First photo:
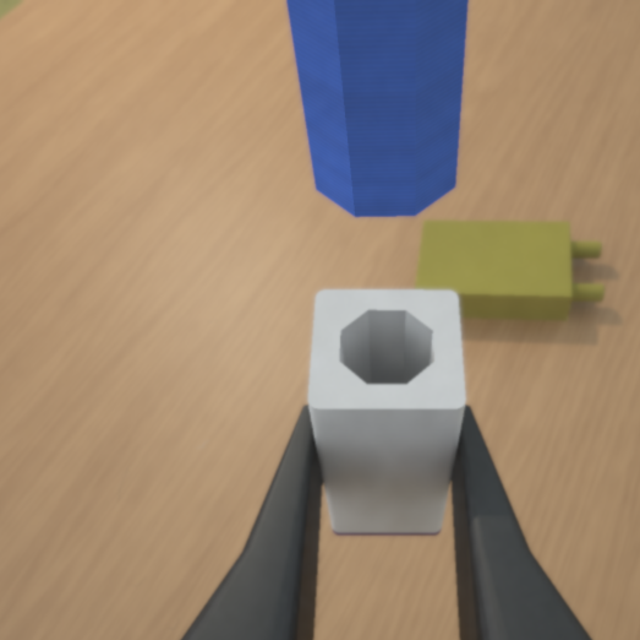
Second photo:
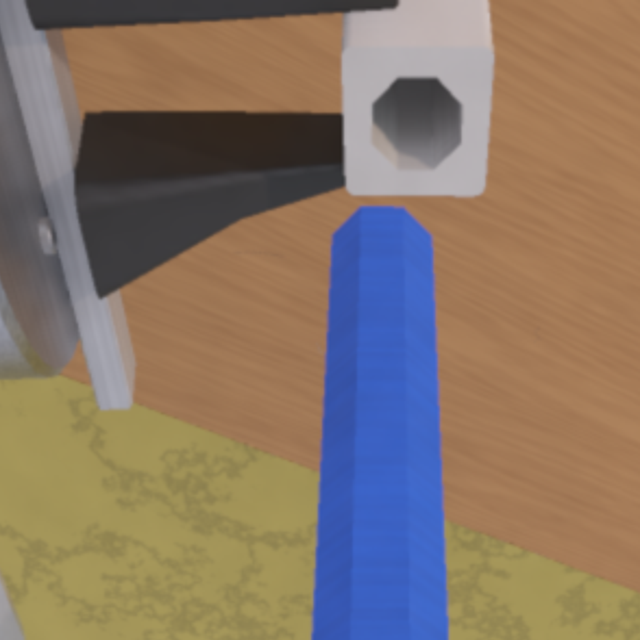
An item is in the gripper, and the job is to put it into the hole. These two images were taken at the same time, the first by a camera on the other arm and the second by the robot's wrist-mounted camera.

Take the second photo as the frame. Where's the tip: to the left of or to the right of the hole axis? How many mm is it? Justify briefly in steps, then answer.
Tip at [382, 254], hole at [416, 125]
Gap along the axis ≈ 29.4 mm
Pushed straight in, it lands at [382, 124]
Its miss has a component of 34.2 px to the left
Scale that way ≈ 7.54 px/mm
Offset = 34.2 / 7.54 = 4.5 mm
Final answer: 4.5 mm left
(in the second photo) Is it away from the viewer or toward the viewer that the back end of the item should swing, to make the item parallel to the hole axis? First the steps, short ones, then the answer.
If it were straight, the item would be seen about 32° from end-on
It's seen about 30° from end-on
Its back end leans 32 - 30 = 2° toward the viewer, so its tip points away from the viewer
Final answer: away
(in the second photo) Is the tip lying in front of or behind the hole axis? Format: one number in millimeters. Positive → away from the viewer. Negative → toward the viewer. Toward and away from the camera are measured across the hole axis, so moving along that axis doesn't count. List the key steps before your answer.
The second photo: tip at [382, 254], hole at [416, 125]
The first photo: tip at [386, 169], hole at [386, 345]
Let g be the gap along the axis, d the offset away from the second photo's camera, and s the offset to the right in the second photo
s ≈ -4.5 mm
In the second photo it looks 13.2 mm out along the axis: 0.46 g + 0.89 d + 0.03 s = 13.2
In the first photo it looks 14.8 mm out along the axis: 0.63 g + 0.01 d + 0.78 s = 14.8
Solving: g = 29.1 mm, d = 0.0 mm
Final answer: 0.0
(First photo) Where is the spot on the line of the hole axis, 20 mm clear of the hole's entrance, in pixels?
[387, 221]
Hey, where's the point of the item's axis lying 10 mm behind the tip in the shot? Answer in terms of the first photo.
[380, 48]
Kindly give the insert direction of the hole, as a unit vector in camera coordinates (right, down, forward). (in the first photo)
[-0.01, 0.50, 0.86]
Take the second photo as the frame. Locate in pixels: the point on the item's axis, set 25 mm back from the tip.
[381, 385]
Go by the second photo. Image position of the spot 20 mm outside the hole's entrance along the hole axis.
[419, 210]
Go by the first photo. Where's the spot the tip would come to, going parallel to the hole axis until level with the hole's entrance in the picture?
[386, 374]
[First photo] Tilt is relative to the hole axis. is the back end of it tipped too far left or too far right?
left
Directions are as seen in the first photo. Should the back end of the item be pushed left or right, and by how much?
Right, 2°
